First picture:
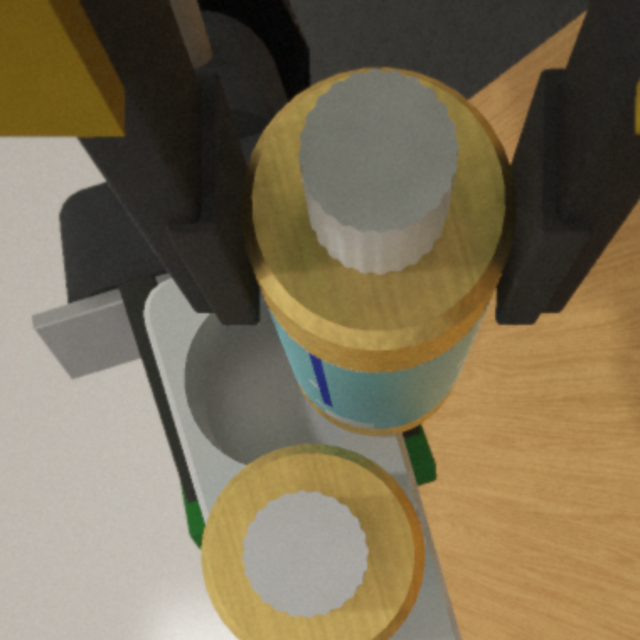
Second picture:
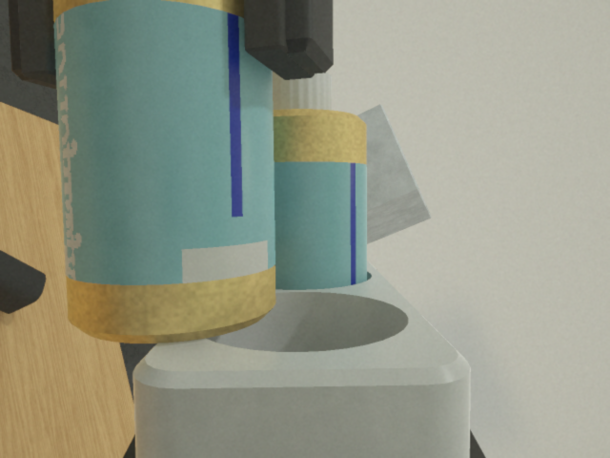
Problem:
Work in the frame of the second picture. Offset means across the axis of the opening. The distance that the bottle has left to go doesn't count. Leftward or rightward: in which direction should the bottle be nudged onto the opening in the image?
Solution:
Rightward

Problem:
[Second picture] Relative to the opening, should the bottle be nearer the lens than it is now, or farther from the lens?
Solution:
Nearer

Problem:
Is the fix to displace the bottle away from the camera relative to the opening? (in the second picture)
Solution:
No

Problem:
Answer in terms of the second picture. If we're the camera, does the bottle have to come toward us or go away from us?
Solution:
toward us
